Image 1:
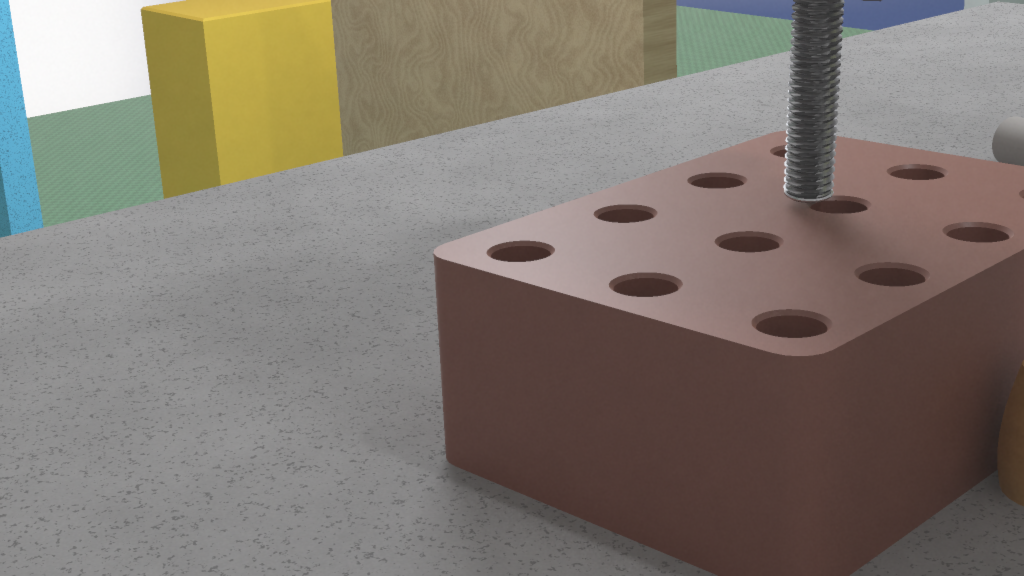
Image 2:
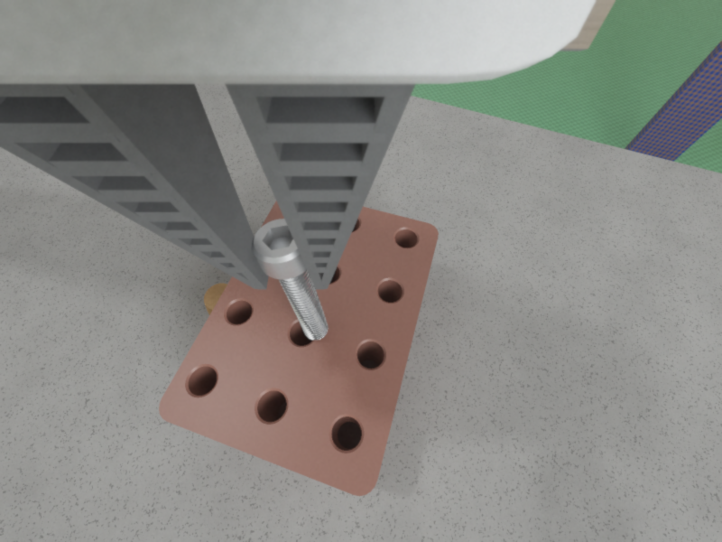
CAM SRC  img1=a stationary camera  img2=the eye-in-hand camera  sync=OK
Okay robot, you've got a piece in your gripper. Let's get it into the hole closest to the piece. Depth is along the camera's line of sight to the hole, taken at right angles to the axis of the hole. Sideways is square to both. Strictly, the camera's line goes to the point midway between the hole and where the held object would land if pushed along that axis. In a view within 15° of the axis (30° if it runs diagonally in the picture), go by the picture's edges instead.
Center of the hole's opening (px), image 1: (838, 204)
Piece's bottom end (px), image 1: (808, 193)
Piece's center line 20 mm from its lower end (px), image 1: (812, 115)
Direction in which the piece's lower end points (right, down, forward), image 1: [0.04, 0.89, 0.45]
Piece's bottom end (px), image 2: (316, 329)
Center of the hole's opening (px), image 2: (302, 332)
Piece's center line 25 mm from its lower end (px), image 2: (306, 305)
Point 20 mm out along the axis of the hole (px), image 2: (295, 318)
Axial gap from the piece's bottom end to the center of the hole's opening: 2.1 mm
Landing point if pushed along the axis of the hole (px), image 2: (317, 330)
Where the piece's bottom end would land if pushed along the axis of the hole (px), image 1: (808, 202)
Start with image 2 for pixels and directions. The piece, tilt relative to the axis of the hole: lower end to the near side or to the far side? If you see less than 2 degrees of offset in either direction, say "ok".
Near side
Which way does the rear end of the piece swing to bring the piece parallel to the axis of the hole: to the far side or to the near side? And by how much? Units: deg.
7 degrees to the near side
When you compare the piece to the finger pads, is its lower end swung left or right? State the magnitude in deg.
3 degrees right
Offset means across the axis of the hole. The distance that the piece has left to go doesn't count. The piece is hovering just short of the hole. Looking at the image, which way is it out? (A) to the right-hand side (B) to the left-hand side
A
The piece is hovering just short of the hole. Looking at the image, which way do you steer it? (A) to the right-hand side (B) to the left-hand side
B
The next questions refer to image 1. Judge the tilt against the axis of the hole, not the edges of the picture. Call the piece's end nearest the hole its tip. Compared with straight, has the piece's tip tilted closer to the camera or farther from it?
Farther from the camera.
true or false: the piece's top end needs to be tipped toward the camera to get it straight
false
